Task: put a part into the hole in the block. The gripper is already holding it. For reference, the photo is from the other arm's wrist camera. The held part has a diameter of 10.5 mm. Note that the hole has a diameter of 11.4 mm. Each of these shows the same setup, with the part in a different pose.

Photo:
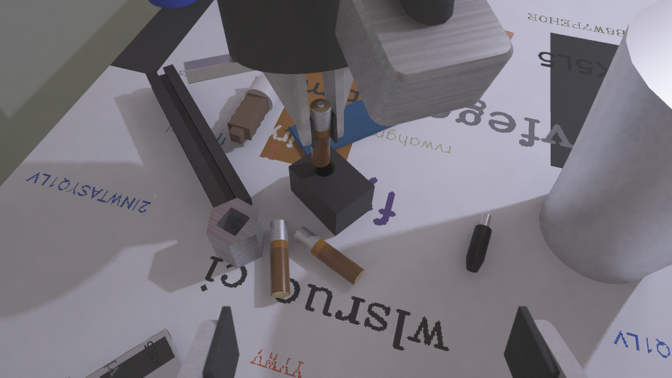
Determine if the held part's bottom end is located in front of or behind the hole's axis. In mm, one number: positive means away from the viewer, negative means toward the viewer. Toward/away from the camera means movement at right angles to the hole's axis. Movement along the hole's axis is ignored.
1.0

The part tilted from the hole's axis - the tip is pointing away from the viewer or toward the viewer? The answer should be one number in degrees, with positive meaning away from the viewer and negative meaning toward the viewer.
0
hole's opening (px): (323, 167)
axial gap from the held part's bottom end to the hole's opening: 5.3 mm

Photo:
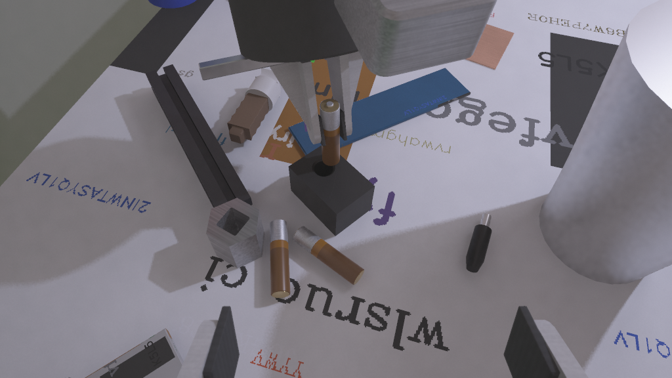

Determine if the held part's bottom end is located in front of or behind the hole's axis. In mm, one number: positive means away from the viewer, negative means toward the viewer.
6.0

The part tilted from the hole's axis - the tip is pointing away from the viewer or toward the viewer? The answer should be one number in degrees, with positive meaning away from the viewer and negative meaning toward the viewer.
-1
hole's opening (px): (323, 167)
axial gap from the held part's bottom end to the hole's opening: 0.3 mm

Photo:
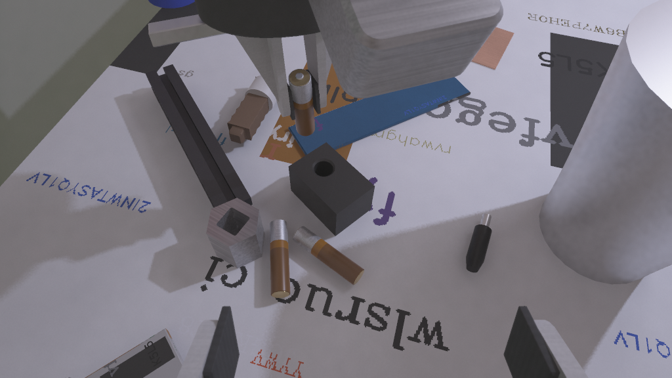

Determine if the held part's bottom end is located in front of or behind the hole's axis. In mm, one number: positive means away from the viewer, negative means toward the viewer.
8.9

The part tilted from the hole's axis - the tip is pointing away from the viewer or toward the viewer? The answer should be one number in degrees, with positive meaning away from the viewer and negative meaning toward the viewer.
11
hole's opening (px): (323, 167)
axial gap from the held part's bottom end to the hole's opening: 24.5 mm

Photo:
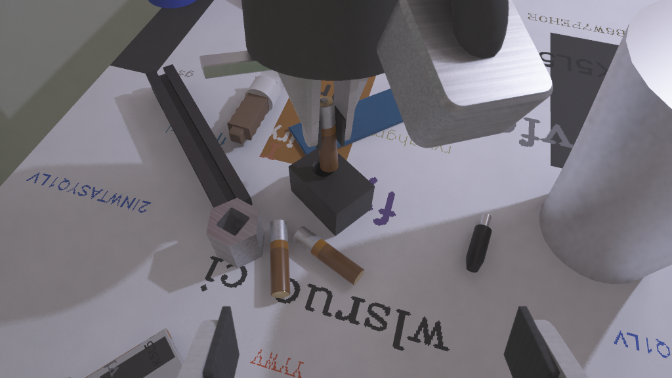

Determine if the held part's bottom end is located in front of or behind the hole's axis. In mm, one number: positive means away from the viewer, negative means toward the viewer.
-2.2

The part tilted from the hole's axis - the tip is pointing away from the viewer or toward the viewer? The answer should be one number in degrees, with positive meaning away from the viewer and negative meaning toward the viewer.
-12
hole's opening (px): (323, 167)
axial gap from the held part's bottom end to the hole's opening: 3.7 mm

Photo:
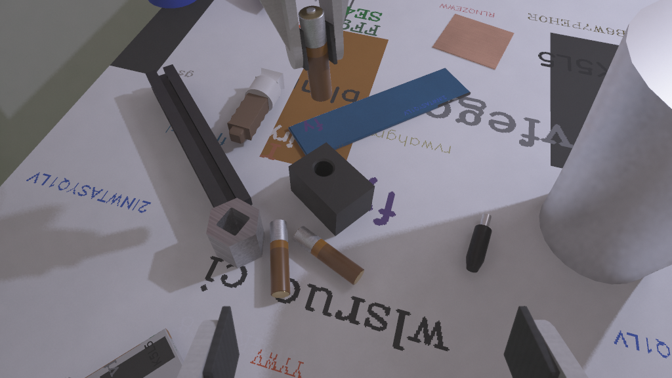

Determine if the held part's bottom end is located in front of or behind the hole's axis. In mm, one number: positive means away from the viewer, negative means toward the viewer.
3.4

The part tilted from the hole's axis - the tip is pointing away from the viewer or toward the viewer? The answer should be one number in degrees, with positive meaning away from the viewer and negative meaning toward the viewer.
-2
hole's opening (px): (323, 167)
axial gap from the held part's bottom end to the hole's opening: 54.3 mm

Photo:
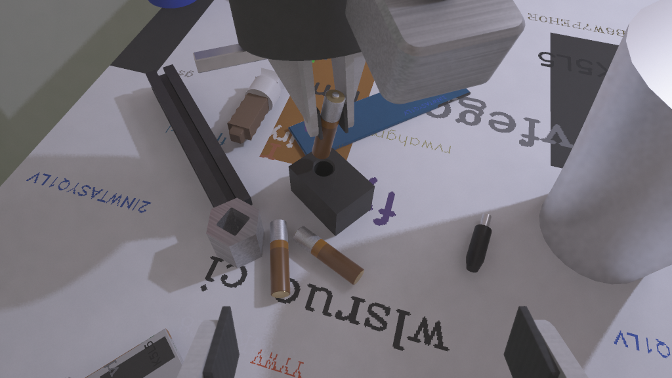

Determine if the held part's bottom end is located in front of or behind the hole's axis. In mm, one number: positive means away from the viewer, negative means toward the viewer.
4.7

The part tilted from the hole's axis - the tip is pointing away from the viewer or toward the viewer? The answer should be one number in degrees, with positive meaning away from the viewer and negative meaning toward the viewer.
-1
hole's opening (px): (323, 167)
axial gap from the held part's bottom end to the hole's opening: 8.2 mm

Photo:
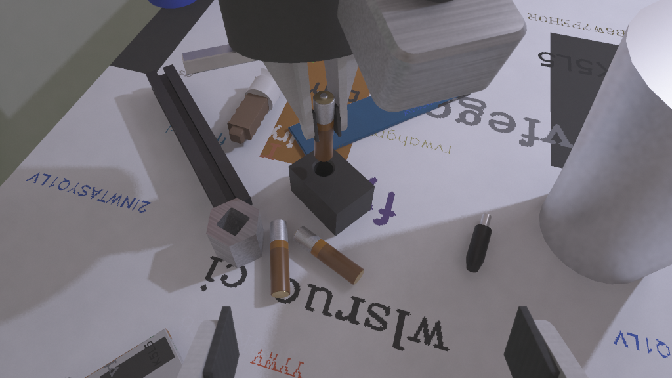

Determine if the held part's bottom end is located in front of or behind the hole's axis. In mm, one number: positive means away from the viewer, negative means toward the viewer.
0.0

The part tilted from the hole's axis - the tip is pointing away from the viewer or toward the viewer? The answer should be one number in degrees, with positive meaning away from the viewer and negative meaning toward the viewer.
0
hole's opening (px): (323, 167)
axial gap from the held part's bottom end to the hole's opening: 11.9 mm

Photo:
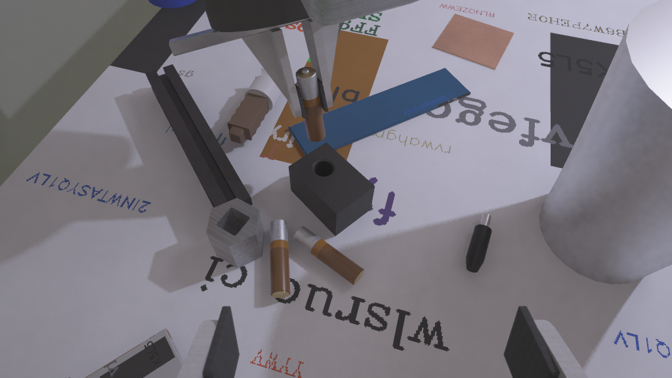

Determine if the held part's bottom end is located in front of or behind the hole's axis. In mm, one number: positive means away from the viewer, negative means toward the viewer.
13.9

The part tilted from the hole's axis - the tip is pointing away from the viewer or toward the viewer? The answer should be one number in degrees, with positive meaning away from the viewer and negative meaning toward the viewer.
-6
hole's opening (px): (323, 167)
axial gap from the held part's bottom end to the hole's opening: 11.9 mm
